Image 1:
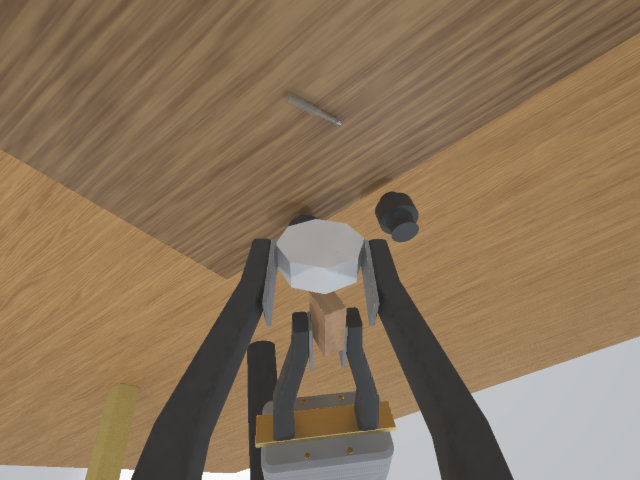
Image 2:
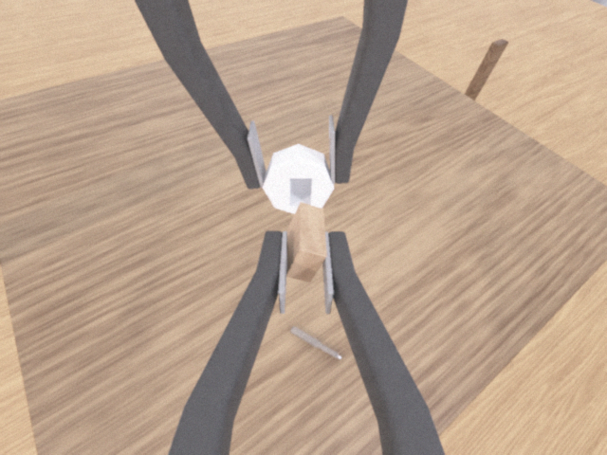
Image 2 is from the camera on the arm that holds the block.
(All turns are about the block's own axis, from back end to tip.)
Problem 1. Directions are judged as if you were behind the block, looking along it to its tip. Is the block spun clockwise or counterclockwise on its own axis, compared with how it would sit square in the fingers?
Clockwise

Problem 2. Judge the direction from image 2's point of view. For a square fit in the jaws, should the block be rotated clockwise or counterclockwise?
Counterclockwise

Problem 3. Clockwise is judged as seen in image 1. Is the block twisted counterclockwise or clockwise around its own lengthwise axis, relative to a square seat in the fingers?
Counterclockwise
